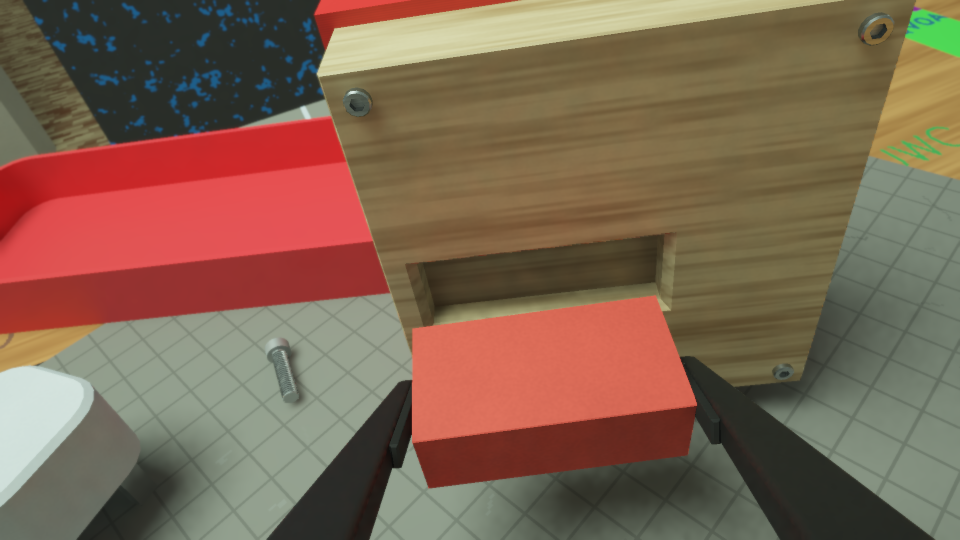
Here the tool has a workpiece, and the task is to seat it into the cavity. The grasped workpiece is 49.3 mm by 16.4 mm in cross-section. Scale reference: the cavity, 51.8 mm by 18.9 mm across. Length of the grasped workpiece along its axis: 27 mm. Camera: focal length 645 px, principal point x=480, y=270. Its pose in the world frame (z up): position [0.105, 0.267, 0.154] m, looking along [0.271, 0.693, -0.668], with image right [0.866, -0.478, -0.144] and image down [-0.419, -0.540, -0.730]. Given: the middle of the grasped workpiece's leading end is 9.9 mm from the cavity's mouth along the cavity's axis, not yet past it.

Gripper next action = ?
Tilt the workpiece's rear end 3 deg left, pivoting on its leading end. Move the workpiece 2.6 mm right and 4.8 mm to the near side. Then guide it straight in.

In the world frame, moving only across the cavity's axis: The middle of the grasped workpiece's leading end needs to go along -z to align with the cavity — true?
No

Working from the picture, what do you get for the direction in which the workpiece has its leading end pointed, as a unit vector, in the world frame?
[0.42, 0.91, 0.02]

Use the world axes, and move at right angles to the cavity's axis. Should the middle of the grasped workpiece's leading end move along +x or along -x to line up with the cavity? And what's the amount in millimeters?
2.3 mm +x

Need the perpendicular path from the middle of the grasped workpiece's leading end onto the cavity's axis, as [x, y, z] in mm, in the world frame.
[2.3, -1.3, 4.7]

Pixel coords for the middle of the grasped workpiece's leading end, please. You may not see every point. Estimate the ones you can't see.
x=535, y=338

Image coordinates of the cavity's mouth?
x=542, y=287

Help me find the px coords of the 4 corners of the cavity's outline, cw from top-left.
x=416, y=269, x=666, y=240, x=662, y=305, x=433, y=329

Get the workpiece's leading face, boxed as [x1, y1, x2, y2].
[412, 294, 655, 377]

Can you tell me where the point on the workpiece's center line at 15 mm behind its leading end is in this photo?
x=546, y=396

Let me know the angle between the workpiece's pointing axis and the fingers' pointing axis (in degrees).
29

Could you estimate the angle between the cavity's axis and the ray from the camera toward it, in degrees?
44

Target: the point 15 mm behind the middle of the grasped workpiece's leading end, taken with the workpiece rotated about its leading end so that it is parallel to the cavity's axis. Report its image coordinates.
x=541, y=396

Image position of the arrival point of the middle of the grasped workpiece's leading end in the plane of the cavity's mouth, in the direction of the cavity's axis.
x=532, y=304
